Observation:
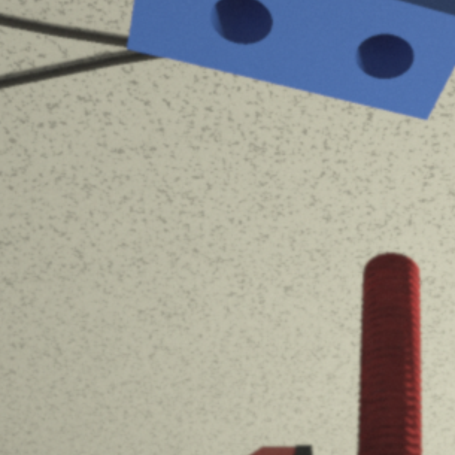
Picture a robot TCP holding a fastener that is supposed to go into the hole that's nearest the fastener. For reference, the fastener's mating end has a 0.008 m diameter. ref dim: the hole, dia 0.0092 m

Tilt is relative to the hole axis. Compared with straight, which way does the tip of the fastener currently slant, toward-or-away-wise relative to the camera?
Away from the camera

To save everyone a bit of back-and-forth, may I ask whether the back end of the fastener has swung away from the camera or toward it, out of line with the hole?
Toward

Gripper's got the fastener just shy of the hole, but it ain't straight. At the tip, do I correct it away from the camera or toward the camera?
Toward

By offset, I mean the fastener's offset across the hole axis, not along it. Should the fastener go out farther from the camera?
Yes

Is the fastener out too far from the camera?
No

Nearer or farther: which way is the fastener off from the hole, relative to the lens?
Nearer
